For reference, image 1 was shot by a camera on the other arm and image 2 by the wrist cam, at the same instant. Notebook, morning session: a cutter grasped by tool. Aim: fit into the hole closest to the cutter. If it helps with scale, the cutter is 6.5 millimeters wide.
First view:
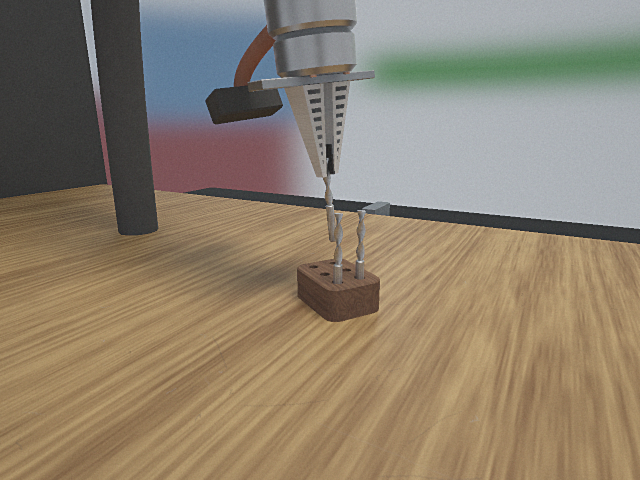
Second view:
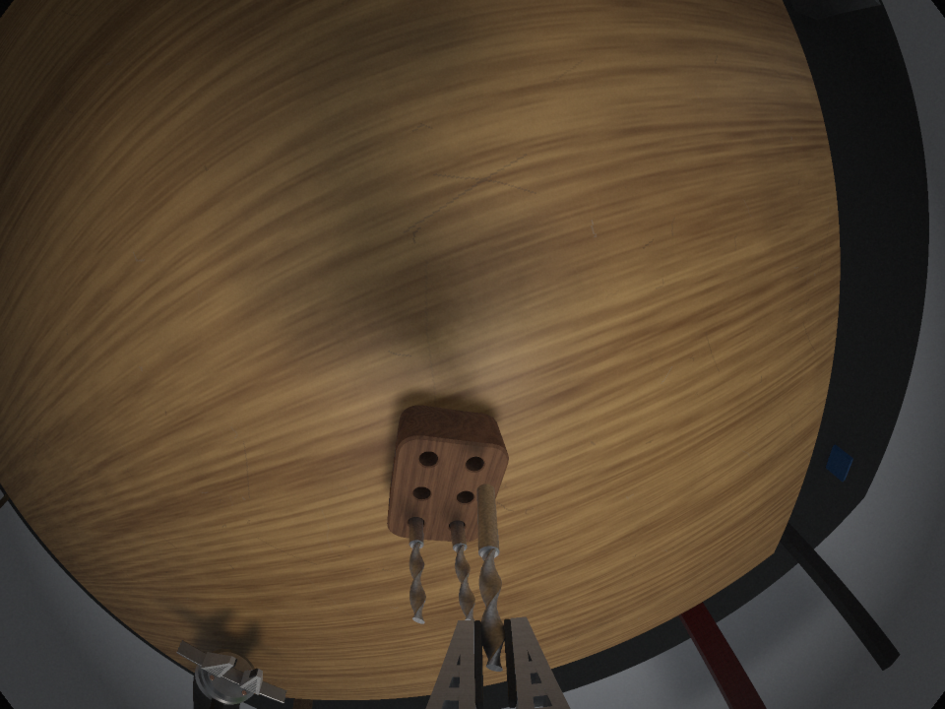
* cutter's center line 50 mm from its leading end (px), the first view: (327, 182)
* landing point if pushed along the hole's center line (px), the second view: (478, 459)
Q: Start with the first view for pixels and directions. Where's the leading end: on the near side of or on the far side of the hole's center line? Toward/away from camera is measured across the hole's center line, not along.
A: far side
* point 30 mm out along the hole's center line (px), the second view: (486, 516)
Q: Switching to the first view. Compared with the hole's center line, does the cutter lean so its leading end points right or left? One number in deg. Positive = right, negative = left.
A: 6
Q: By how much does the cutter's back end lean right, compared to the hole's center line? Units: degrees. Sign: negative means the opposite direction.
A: -6
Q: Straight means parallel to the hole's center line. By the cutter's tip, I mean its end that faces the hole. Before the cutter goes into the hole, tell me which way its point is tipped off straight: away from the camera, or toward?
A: Away
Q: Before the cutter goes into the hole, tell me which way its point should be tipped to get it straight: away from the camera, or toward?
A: Toward
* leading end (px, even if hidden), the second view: (485, 489)
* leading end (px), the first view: (333, 240)
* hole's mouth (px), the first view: (333, 262)
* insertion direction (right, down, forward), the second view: [-0.13, -0.36, 0.92]
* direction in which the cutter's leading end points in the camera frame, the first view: [0.11, 0.93, 0.34]
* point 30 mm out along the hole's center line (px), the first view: (334, 228)
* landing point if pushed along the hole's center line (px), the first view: (333, 261)
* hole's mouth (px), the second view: (475, 464)
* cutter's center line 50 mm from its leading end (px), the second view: (491, 606)
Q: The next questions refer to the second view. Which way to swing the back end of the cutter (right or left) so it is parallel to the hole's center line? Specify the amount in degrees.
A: right, 7°
